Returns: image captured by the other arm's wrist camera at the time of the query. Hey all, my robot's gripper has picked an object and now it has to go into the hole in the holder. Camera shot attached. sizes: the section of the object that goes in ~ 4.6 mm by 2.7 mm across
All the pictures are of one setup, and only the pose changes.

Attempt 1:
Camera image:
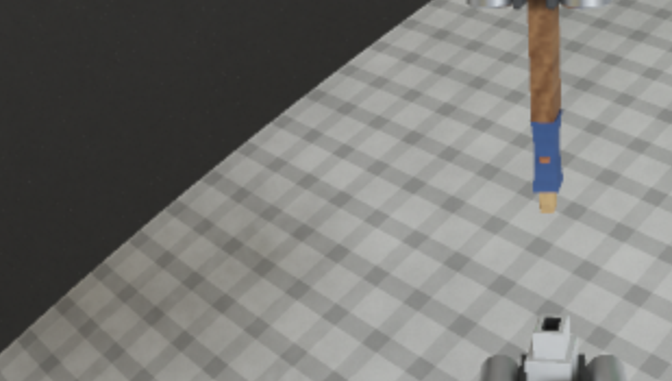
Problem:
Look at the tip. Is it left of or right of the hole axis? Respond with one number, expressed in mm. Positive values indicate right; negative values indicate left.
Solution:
0.0

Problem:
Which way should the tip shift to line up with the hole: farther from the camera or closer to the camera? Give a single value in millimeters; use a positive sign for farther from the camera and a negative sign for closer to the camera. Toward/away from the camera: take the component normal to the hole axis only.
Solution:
0.0

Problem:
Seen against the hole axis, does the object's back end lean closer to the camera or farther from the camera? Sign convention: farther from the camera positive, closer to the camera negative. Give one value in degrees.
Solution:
0

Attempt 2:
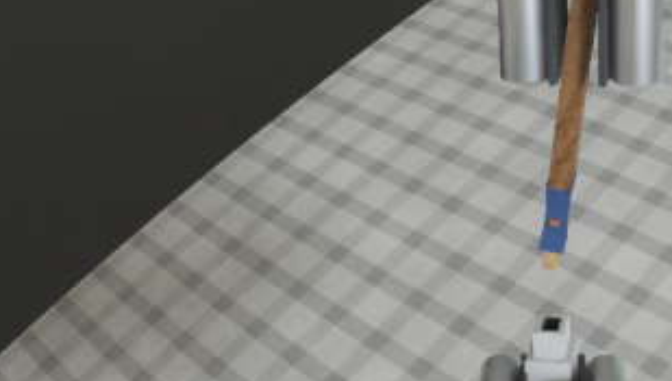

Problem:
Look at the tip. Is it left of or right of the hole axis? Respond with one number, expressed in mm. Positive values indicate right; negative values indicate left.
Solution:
0.1

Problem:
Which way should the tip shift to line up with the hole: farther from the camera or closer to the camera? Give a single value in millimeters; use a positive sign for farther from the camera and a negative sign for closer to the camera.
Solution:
0.0

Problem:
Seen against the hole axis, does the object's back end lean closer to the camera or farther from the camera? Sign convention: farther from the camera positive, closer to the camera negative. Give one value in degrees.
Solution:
-5

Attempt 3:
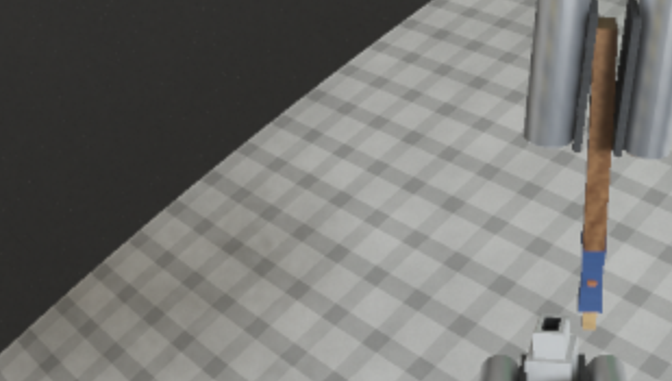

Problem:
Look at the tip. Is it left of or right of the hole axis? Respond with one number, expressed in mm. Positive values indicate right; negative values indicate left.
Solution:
7.5

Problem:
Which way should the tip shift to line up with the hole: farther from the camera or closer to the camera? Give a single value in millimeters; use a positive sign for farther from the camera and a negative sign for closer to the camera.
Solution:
1.1

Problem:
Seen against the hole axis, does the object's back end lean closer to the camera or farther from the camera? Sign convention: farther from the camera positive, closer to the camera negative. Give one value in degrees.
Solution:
-1

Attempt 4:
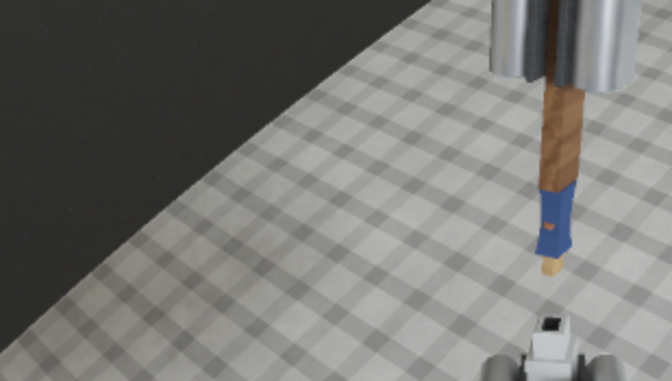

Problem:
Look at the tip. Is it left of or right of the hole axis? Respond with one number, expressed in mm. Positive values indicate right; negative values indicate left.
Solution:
0.4

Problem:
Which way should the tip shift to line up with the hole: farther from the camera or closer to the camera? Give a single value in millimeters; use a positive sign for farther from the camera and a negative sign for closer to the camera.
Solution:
-2.0

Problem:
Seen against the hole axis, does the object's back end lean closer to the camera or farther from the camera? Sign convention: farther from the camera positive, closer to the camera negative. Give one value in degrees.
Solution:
1

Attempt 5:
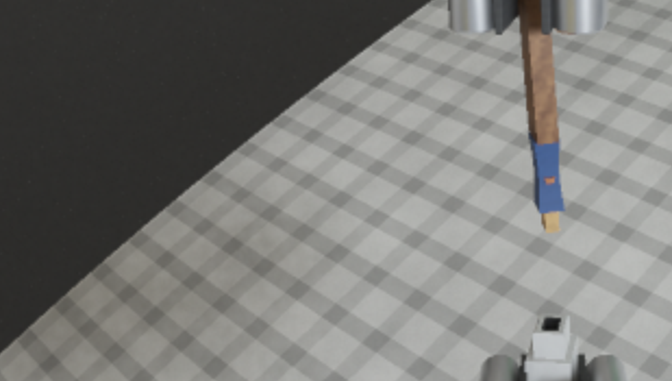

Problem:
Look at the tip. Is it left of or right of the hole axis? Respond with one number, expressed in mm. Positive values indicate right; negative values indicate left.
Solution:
0.3

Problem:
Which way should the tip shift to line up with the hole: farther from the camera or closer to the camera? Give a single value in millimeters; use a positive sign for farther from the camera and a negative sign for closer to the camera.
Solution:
-1.9

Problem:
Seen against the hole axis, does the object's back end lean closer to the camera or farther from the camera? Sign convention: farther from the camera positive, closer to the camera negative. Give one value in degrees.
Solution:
1
